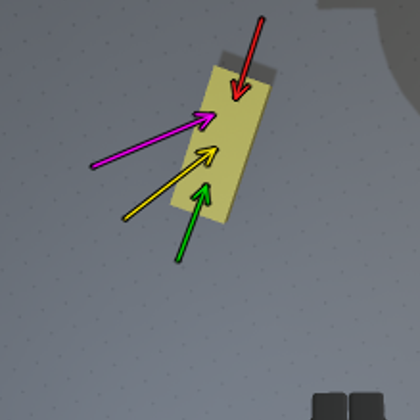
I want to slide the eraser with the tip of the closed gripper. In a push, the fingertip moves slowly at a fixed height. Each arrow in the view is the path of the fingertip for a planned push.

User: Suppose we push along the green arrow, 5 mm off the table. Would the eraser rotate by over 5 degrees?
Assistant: No.
